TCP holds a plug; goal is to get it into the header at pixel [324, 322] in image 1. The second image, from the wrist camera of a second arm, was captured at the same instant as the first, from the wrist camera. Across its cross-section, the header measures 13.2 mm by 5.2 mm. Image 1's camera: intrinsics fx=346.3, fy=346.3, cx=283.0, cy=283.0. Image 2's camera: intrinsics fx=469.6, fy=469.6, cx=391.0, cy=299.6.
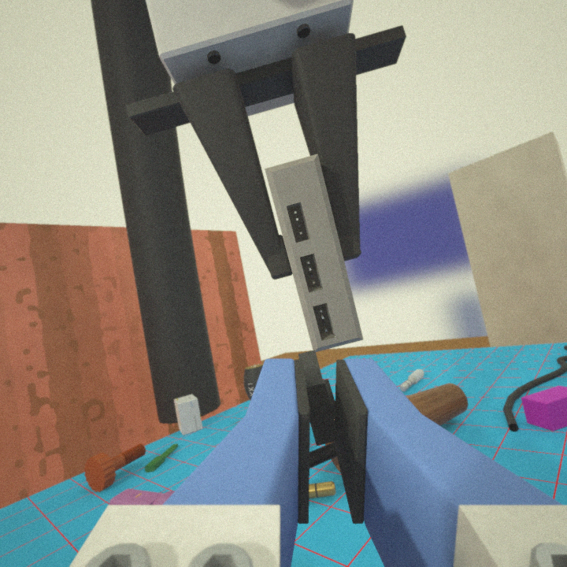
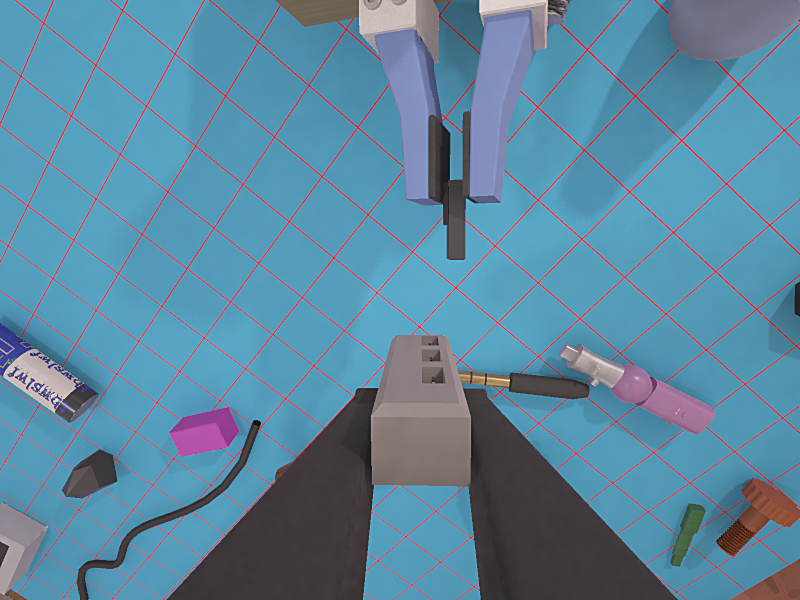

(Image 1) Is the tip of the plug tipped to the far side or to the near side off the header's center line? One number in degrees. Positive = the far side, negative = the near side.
-1
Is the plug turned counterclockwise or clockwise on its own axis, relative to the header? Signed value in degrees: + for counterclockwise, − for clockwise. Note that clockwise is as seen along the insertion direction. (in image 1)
0
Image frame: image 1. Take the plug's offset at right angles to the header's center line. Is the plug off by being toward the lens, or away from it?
Away from the lens, 6.6 mm.
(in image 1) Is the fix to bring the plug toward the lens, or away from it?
Toward the lens, 6.6 mm.
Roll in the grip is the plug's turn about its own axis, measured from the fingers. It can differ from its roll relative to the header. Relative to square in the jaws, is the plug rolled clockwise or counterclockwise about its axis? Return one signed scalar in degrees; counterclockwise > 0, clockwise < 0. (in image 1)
15
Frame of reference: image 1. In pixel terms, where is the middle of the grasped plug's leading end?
(312, 371)
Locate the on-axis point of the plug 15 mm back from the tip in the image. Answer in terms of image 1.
(316, 396)
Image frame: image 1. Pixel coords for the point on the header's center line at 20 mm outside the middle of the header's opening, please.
(331, 337)
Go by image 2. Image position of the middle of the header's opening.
(429, 340)
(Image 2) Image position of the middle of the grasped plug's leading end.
(455, 259)
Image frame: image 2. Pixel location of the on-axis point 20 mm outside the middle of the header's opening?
(429, 276)
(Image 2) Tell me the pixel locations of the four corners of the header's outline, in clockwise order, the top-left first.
(421, 336), (437, 336), (439, 345), (421, 345)
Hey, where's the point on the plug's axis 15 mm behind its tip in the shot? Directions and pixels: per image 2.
(455, 211)
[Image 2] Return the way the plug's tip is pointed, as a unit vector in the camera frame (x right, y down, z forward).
[0.01, 0.99, 0.11]
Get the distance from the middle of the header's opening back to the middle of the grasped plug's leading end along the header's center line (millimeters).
24.9
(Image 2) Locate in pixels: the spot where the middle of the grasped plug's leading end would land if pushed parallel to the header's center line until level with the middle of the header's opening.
(455, 335)
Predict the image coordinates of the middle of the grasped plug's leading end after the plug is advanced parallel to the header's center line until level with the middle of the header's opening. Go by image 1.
(306, 345)
